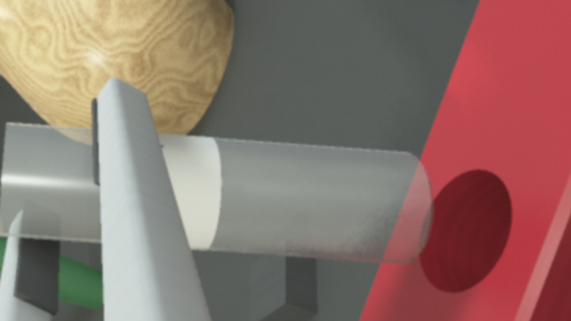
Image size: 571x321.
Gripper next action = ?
Tilt the held sample tube's back end 15.7 degrees toward the top of the picture and 6.0 degrees to the near side, pivoting on its tip. Shift the held sample tube 1 mm to the near side. Then slide it straight in.
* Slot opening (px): [462, 230]
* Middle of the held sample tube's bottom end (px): [408, 208]
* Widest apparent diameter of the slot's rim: 129 px
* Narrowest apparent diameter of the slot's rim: 85 px
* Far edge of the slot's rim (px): [425, 216]
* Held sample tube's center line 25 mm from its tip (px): [270, 198]
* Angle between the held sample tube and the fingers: 88.2 degrees

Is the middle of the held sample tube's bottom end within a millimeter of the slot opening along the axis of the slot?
No
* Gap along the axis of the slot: 11 mm
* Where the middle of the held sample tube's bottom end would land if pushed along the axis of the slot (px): [459, 226]
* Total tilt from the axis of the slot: 16.8 degrees
